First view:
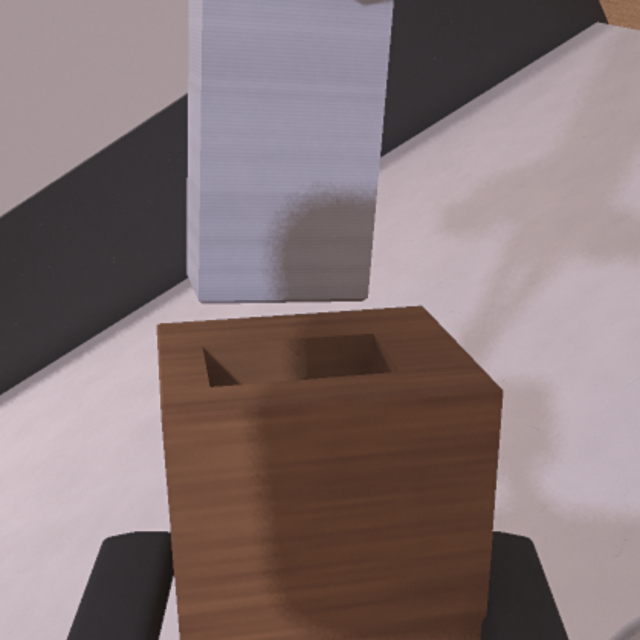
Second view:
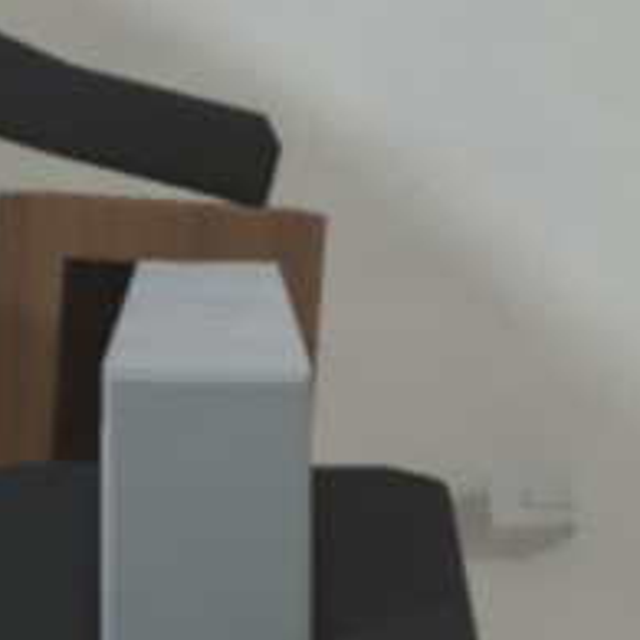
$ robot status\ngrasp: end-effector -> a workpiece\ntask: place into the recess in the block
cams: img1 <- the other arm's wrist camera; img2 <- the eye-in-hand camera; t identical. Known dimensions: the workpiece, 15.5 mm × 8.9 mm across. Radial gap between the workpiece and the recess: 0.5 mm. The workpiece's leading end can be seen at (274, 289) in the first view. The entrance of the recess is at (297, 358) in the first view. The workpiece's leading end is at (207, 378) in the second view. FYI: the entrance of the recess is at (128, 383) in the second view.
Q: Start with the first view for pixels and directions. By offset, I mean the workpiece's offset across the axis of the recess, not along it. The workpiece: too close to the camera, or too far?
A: Too far
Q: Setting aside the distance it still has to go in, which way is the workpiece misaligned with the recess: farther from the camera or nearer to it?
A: Farther
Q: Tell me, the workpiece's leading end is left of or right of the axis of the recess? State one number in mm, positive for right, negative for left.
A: -1.9
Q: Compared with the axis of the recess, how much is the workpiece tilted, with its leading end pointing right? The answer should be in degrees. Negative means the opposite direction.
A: -4
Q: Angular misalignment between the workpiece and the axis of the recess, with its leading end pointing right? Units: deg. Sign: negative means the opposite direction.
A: -4
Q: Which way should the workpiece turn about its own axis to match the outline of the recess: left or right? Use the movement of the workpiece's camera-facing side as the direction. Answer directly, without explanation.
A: left
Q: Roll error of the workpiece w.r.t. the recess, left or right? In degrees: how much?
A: right, 4 degrees
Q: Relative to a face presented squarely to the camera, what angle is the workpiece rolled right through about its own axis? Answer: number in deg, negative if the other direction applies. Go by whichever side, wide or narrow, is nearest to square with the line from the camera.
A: 12
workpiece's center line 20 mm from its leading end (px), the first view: (285, 64)
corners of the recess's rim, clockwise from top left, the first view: (202, 345), (372, 333), (400, 371), (209, 387)
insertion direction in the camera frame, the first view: [0.01, 0.93, 0.38]
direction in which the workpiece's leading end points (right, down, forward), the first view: [-0.06, 0.93, 0.36]
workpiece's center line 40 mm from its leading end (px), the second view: (206, 533)
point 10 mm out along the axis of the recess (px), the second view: (122, 399)
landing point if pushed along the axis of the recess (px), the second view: (206, 371)
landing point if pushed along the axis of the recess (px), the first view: (276, 339)
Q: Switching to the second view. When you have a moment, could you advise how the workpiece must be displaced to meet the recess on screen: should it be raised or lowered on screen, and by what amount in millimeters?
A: Lowered, 0.8 mm
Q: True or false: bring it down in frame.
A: True
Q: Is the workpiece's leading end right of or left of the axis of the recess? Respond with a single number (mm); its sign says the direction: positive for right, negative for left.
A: 5.3
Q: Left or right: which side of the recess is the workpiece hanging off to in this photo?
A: right
